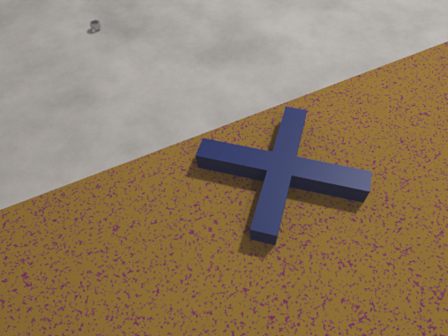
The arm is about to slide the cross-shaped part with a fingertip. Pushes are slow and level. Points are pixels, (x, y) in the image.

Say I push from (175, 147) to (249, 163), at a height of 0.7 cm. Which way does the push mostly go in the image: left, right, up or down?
right

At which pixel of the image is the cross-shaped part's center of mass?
(281, 169)

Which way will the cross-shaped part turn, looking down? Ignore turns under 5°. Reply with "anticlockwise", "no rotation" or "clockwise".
no rotation
